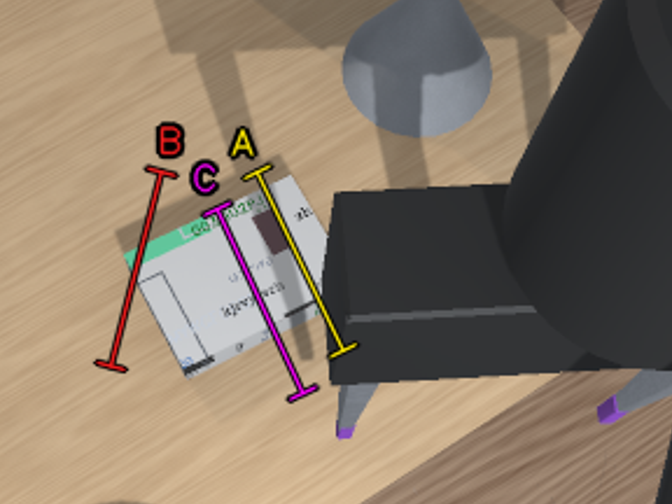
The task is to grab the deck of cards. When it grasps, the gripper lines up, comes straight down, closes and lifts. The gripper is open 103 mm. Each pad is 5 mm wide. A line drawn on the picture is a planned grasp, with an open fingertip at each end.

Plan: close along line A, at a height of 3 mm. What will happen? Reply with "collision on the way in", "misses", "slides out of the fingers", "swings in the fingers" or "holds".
holds
